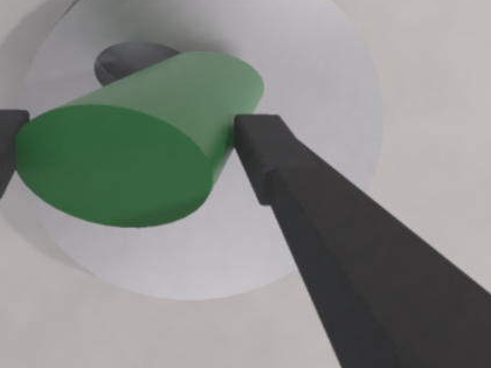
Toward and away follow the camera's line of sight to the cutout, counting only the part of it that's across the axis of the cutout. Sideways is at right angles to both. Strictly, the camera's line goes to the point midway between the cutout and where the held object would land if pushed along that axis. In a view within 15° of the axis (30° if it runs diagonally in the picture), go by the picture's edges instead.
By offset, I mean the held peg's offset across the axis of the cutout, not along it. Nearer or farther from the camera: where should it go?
nearer
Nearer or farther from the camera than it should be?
farther
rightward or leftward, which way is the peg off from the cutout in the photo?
rightward
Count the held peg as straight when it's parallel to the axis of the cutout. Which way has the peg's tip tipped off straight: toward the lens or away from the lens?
Away from the lens, by 13°.
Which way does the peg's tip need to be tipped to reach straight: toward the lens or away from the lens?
Toward the lens, by 13°.
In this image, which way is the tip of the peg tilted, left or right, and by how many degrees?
Right, 16 degrees
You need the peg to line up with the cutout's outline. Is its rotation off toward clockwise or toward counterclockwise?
It's off toward counterclockwise.
